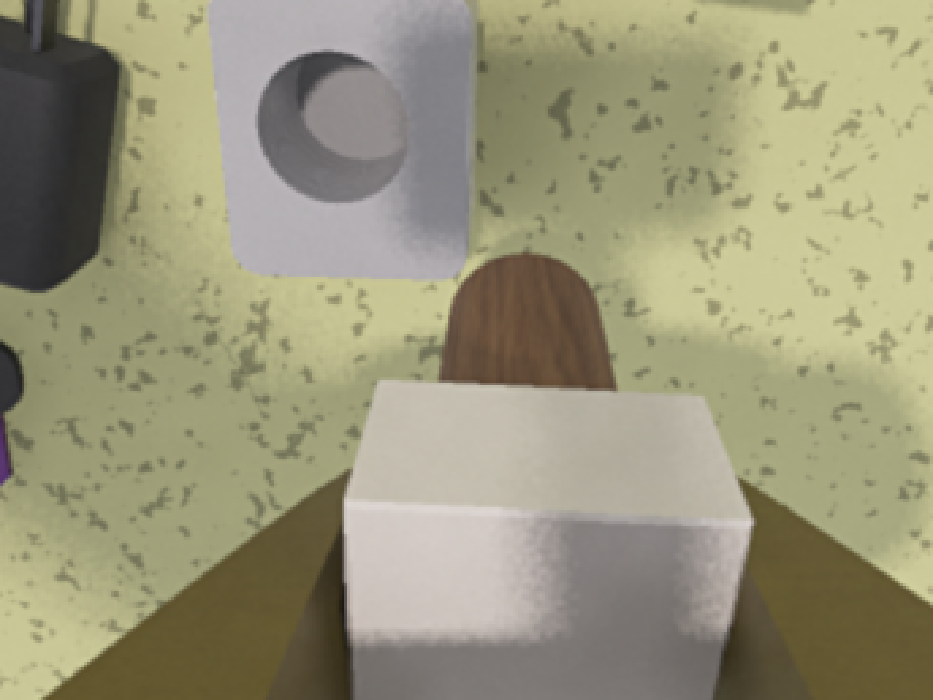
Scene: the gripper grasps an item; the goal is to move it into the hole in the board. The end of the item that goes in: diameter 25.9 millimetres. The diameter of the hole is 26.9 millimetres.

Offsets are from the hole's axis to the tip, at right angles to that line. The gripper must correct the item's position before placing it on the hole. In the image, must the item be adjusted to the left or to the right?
To the left
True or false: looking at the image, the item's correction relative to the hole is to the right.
False
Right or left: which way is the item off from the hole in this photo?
It's off to the right.
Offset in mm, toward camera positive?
-18 mm
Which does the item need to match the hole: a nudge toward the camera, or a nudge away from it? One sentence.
It needs a nudge toward the camera.
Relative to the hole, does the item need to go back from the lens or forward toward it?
Forward toward the lens, 18 mm.
